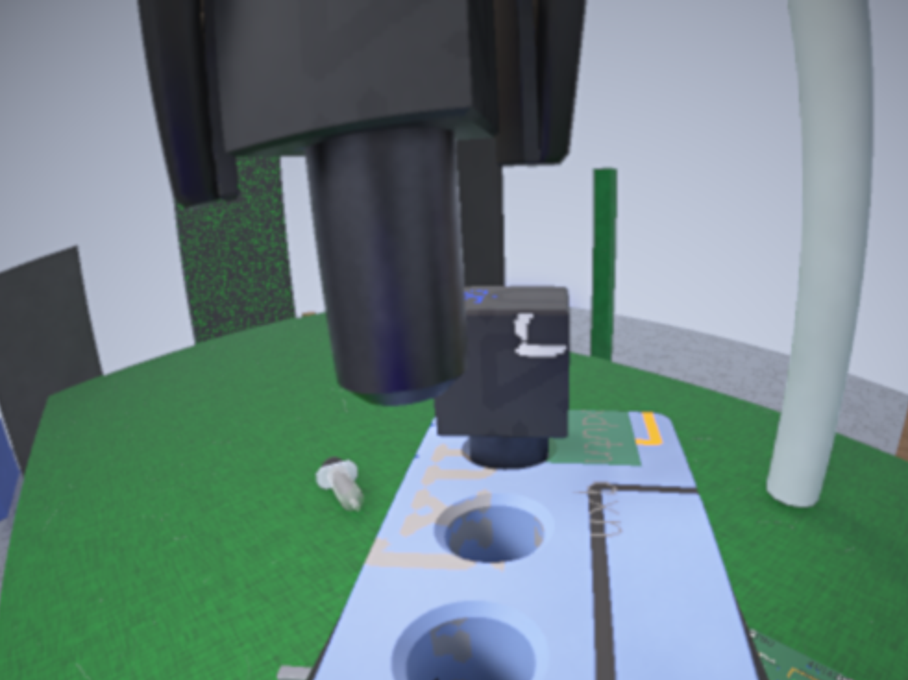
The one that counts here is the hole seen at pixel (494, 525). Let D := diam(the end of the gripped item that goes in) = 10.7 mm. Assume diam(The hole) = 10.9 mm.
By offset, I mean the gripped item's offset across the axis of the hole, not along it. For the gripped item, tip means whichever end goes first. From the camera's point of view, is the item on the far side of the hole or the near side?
The near side
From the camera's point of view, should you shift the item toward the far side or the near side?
The far side
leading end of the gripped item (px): [404, 389]
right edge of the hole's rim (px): [544, 520]
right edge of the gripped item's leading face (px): [448, 384]
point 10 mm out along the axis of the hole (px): [489, 440]
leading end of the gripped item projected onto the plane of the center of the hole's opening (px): [428, 562]
